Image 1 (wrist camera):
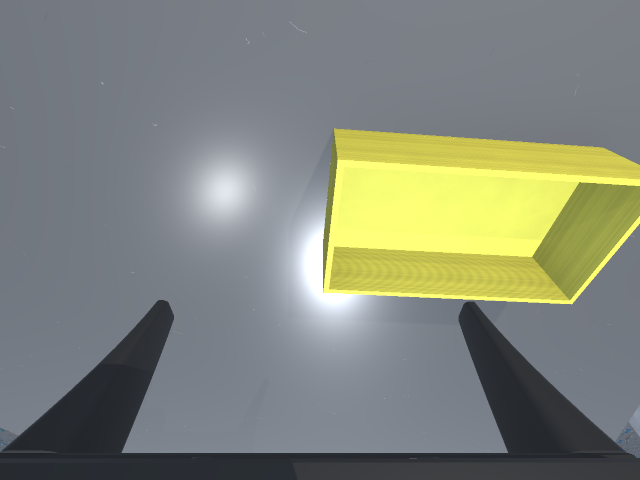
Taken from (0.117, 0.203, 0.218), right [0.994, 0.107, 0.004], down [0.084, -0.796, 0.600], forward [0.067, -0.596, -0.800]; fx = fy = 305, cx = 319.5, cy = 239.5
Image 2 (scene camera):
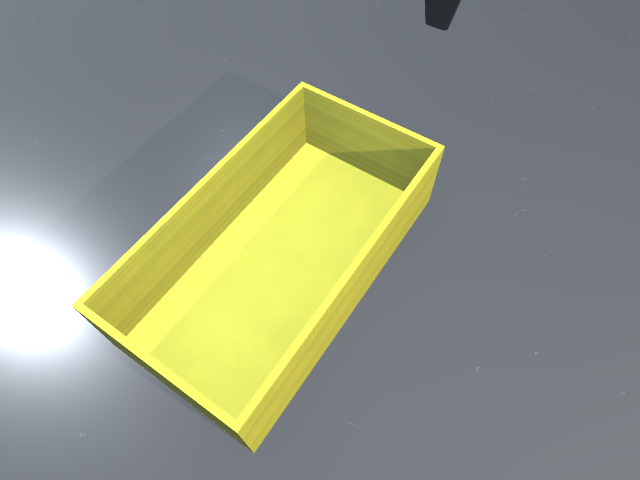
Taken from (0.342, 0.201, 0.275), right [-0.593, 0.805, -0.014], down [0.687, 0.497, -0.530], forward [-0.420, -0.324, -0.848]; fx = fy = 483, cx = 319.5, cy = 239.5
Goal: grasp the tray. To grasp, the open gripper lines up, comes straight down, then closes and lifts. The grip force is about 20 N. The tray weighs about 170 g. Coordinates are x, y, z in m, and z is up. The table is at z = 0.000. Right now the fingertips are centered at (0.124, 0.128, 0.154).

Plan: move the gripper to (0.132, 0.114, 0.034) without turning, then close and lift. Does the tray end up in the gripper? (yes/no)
yes

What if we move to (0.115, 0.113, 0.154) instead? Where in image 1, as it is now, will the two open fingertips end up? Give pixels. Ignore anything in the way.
(150, 336) and (416, 337)

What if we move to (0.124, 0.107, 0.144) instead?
(191, 323) and (430, 324)

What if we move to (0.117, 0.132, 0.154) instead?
(144, 298) and (443, 299)

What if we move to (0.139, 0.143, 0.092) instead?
(252, 182) and (453, 184)

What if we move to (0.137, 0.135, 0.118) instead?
(235, 228) and (464, 230)

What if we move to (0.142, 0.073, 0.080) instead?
(262, 276) and (410, 277)

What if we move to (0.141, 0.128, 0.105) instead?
(250, 225) and (454, 226)
